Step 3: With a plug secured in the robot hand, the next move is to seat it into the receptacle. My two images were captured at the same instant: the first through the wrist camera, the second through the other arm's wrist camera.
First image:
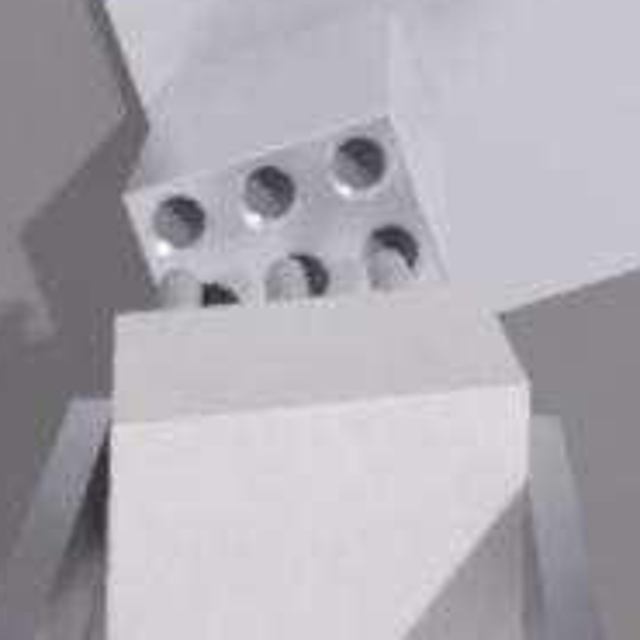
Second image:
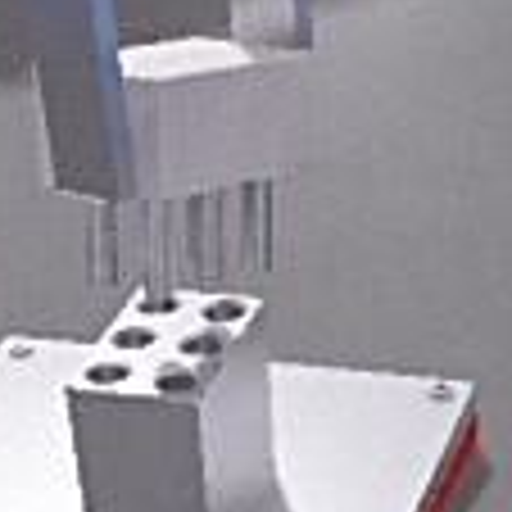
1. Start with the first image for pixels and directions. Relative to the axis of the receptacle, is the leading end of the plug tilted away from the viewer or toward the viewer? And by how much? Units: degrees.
Away, 7 deg

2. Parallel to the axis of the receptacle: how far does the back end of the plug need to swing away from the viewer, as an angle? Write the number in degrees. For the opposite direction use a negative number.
+7

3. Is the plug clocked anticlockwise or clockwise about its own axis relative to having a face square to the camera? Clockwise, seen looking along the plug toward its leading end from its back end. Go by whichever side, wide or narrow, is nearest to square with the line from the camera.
Clockwise

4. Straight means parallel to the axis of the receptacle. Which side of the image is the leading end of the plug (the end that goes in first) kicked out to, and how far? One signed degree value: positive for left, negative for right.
12°

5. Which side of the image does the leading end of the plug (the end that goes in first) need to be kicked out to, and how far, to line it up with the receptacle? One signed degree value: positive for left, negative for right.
-12°

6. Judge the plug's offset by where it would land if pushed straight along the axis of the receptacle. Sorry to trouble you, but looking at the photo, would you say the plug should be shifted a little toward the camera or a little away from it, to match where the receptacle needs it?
toward

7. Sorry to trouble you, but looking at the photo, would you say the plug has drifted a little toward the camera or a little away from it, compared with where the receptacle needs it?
away

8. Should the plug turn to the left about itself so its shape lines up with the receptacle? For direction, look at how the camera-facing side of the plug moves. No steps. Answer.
Yes

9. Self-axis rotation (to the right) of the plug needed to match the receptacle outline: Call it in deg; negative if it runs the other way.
-21
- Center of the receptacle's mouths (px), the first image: (284, 240)
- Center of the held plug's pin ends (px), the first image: (283, 332)
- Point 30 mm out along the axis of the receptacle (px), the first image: (252, 422)
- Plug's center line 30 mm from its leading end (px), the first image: (320, 530)
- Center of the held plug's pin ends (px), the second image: (180, 275)
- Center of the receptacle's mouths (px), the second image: (167, 341)
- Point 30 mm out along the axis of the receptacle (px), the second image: (149, 163)
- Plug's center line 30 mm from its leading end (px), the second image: (178, 75)
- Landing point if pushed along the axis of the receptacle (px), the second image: (187, 343)
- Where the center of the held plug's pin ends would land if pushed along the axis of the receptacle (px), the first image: (293, 267)
